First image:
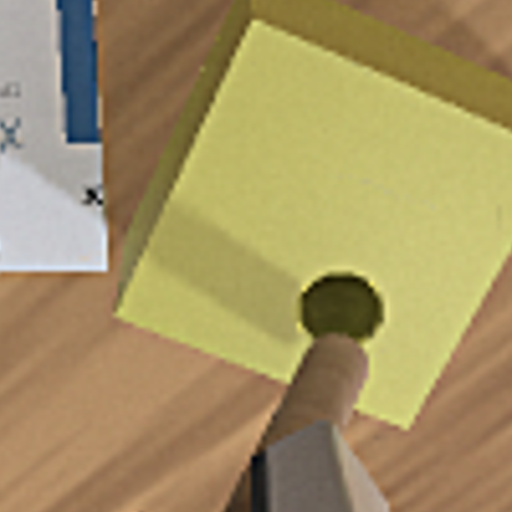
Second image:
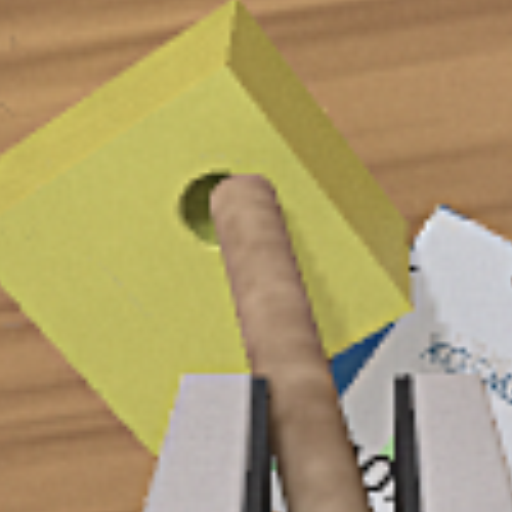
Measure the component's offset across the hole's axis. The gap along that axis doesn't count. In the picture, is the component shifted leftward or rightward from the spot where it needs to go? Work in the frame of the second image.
It's shifted rightward.

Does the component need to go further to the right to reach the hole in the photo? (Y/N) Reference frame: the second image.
N

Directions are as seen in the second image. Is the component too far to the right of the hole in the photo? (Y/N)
Y

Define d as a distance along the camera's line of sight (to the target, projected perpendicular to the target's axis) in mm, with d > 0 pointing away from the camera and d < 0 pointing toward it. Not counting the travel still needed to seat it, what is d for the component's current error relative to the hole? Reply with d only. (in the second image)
-4

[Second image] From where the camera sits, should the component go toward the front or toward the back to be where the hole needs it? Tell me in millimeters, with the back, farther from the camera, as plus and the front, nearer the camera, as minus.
+4 mm

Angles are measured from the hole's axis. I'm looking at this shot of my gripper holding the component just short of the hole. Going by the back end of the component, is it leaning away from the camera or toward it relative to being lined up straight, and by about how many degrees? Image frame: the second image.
Away from the camera, 8°

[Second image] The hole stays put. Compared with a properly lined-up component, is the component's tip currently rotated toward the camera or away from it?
The tip is rotated 8° toward the camera.

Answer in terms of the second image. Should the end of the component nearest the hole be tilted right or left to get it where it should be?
right
